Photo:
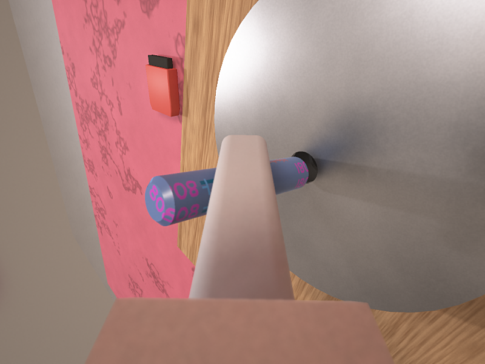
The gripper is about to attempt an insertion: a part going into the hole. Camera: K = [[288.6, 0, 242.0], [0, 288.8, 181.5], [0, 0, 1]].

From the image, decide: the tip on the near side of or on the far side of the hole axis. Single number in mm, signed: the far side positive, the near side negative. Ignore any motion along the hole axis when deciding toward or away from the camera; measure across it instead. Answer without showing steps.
1.0

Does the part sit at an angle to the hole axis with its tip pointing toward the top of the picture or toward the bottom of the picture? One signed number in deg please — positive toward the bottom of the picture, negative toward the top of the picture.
8

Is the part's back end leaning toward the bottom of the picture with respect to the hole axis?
No

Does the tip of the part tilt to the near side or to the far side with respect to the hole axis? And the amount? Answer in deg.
Far side, 8°

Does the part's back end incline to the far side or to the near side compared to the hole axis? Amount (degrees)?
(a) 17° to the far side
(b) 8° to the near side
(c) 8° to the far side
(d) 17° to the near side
b

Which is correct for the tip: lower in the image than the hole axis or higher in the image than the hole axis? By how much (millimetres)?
Lower, 0.7 mm

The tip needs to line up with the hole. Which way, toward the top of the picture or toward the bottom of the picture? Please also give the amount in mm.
Up, 0.7 mm
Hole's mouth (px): [303, 167]
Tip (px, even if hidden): [296, 172]
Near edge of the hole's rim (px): [315, 161]
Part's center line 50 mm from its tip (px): [220, 188]
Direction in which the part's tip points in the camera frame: [0.69, -0.14, 0.71]
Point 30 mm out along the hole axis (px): [262, 187]
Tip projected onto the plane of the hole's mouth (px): [302, 169]
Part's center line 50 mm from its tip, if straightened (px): [218, 211]
